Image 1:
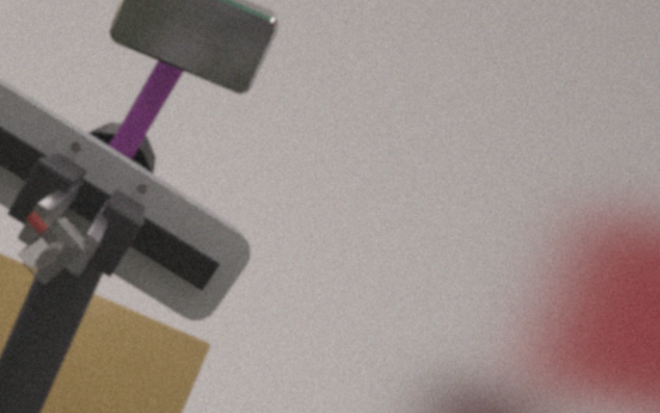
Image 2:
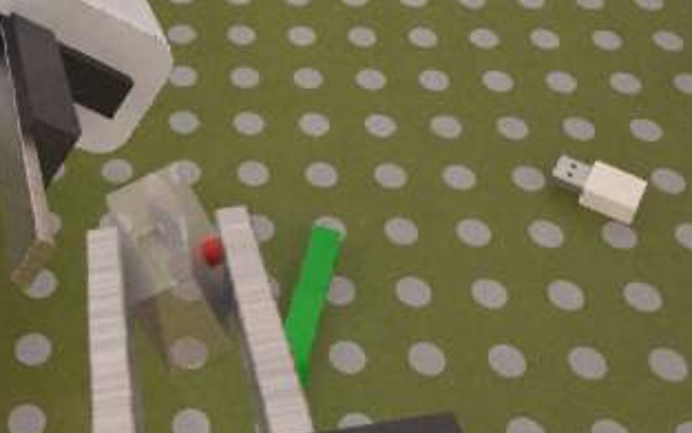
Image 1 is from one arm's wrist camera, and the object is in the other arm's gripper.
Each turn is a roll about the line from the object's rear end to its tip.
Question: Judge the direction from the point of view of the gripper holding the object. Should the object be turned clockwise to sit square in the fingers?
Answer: Yes
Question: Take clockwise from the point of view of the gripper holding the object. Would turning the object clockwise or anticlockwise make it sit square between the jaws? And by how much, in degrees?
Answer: Clockwise, 18°
